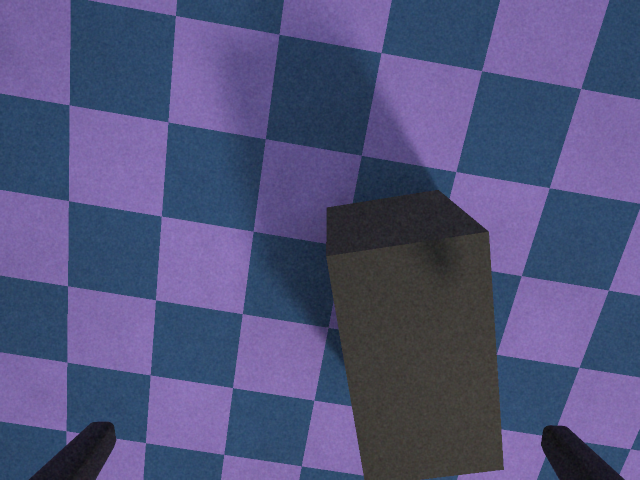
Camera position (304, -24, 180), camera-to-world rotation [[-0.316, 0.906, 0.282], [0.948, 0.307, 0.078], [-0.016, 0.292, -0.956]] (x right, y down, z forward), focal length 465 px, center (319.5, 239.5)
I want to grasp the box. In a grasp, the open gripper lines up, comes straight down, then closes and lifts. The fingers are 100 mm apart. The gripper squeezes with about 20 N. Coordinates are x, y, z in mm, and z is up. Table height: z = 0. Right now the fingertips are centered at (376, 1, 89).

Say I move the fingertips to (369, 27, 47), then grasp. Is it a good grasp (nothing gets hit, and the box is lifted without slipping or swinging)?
Yes.

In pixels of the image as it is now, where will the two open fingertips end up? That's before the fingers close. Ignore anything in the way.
(257, 349) and (570, 351)

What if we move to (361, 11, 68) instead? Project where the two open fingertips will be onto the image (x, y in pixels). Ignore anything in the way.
(197, 347) and (569, 349)

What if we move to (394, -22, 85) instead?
(22, 455) and (419, 458)
